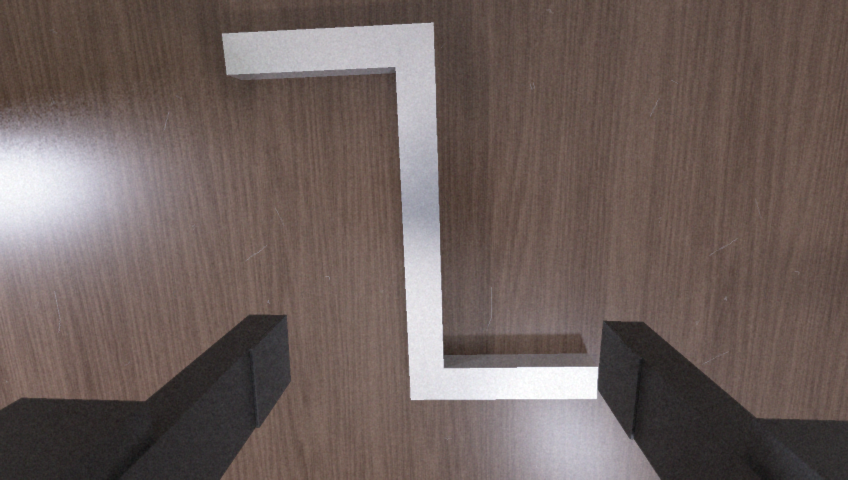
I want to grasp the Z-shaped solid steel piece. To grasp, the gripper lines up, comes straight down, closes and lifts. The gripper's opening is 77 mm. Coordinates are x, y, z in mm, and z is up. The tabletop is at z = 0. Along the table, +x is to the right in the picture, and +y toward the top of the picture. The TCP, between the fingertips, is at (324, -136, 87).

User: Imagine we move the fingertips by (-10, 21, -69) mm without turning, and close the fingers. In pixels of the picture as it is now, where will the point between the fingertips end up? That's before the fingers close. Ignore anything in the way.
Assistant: (417, 223)

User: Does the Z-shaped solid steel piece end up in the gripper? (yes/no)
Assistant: no

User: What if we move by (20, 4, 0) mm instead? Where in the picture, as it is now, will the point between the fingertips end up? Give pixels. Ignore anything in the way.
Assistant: (522, 337)

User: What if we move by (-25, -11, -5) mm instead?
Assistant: (346, 378)

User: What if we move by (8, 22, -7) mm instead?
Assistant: (472, 258)

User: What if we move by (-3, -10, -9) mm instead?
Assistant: (431, 370)
